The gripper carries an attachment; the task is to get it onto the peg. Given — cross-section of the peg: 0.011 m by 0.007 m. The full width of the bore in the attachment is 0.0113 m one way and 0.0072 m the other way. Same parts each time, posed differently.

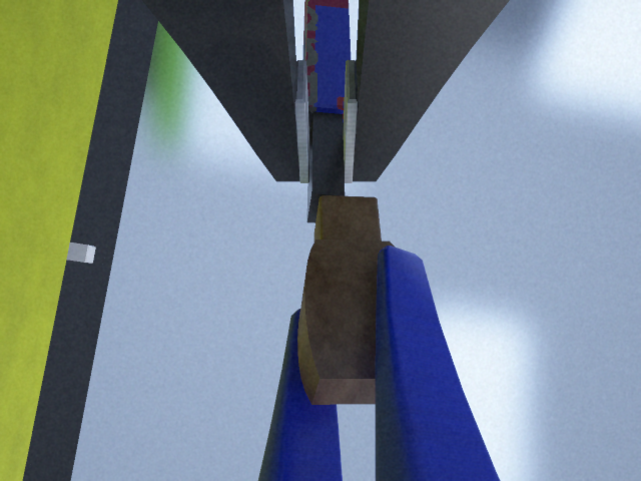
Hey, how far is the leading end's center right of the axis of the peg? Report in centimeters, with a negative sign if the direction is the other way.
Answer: 0.40

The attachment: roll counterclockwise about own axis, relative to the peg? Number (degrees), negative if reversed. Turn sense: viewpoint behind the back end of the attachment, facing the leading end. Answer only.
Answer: 1

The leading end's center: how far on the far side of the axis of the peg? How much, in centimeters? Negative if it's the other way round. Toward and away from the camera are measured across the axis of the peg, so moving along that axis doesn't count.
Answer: -0.12

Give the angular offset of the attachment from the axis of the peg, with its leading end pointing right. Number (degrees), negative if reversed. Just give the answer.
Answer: -2

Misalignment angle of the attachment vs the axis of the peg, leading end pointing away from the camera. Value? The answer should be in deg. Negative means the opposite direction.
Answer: -1

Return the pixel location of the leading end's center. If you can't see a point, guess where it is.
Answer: (343, 217)

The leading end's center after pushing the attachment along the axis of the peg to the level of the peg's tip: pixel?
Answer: (343, 206)

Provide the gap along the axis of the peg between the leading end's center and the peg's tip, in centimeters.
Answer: 0.28 cm

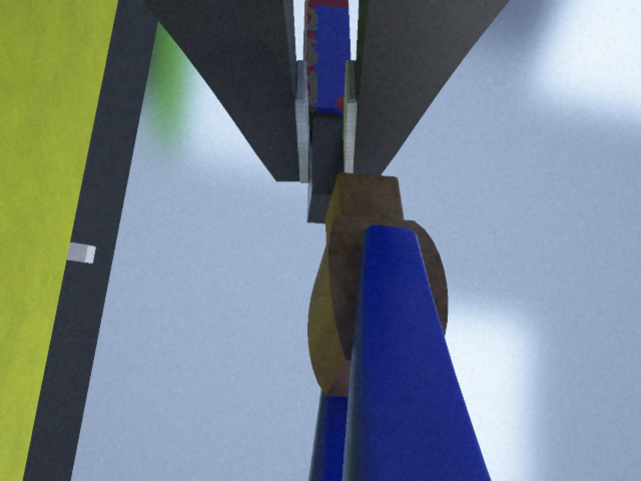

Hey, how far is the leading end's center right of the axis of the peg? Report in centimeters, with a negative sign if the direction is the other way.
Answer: 0.73

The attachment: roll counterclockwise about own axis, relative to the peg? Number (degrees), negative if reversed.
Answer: -2

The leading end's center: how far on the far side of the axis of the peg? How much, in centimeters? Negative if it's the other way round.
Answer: -0.80

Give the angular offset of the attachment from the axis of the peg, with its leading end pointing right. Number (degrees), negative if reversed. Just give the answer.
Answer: -2

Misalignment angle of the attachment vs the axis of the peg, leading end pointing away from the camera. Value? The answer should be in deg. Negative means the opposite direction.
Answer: 2

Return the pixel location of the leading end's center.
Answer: (359, 199)

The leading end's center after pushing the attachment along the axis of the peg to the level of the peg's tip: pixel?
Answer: (359, 186)

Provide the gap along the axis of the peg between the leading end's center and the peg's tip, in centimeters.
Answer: 0.32 cm
